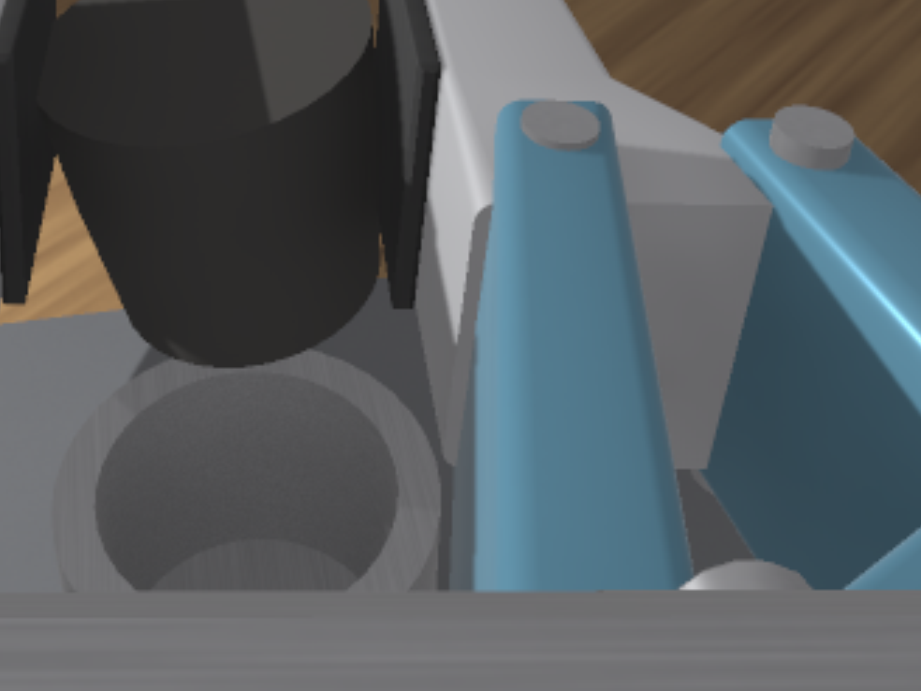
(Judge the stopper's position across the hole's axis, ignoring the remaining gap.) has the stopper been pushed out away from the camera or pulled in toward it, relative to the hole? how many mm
pushed out away from the camera, 10 mm

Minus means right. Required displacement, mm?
1 mm

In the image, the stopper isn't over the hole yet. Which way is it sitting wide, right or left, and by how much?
Right, 1 mm

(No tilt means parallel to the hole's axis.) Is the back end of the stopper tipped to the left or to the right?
left
